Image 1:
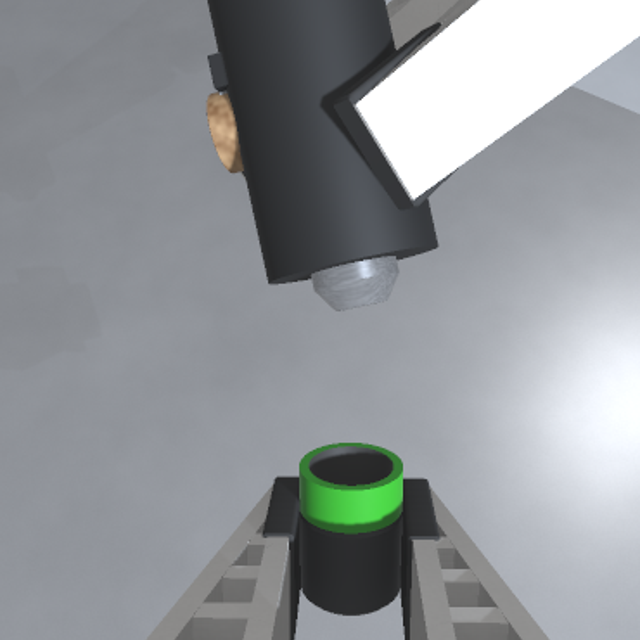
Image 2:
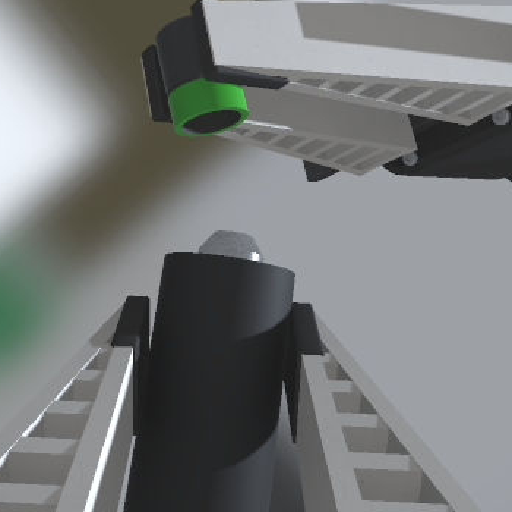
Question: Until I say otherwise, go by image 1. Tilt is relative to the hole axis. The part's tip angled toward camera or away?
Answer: toward

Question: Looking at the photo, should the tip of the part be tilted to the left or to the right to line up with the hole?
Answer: To the left.

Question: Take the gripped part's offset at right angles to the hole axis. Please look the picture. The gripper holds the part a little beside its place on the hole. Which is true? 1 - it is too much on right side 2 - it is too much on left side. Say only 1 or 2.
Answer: 1

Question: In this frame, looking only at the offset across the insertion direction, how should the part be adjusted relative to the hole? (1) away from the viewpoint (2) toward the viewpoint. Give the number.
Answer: 2

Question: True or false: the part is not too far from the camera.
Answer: False

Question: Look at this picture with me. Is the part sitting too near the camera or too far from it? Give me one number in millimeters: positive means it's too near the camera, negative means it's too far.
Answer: -3 mm
